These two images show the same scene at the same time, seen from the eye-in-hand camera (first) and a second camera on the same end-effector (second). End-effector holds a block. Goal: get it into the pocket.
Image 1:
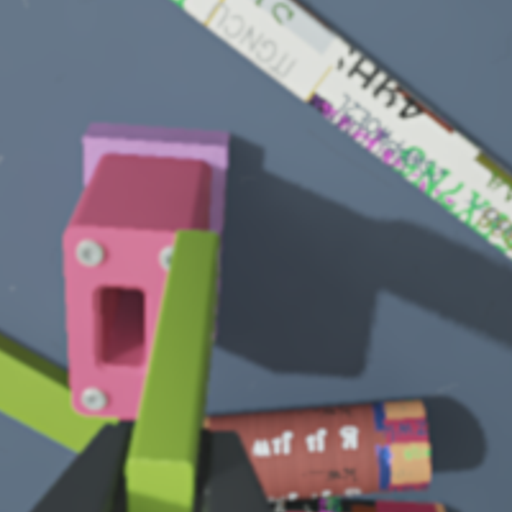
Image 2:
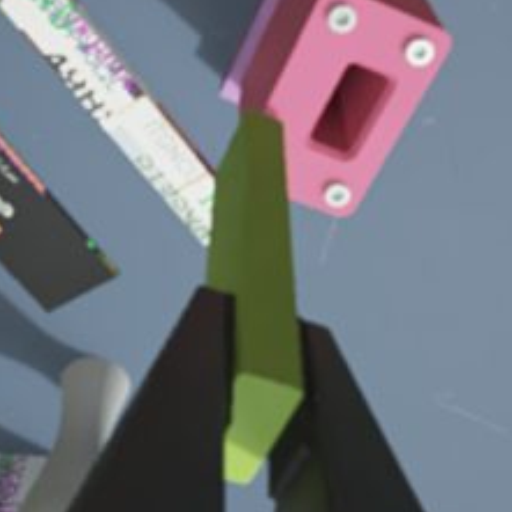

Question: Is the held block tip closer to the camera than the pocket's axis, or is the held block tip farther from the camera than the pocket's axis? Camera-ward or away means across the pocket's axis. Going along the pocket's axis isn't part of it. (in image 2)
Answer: Farther

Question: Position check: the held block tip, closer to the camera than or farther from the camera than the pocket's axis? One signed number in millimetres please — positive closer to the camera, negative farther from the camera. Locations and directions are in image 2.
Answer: -6

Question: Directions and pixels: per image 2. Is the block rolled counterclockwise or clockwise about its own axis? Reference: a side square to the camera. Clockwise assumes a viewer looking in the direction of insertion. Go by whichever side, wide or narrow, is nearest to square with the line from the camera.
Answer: Clockwise

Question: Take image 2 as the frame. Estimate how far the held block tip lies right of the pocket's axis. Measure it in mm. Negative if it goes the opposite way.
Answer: -22

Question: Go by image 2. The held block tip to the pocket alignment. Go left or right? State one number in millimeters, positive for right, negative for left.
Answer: +22
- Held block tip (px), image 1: [196, 273]
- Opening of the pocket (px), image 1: [122, 331]
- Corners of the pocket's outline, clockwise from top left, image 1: [98, 288], [145, 292], [144, 371], [100, 368]
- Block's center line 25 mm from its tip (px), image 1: [187, 333]
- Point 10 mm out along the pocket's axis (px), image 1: [115, 354]
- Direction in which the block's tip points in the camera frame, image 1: [0.05, -0.57, 0.82]
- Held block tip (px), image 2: [248, 151]
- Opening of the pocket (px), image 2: [349, 111]
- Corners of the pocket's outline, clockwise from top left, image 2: [349, 62], [393, 80], [348, 158], [307, 141]
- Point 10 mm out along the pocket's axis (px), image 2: [354, 134]
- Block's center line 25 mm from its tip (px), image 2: [247, 216]
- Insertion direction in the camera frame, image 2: [0.00, -0.46, 0.89]
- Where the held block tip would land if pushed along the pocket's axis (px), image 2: [248, 147]
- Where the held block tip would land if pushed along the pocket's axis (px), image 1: [197, 269]
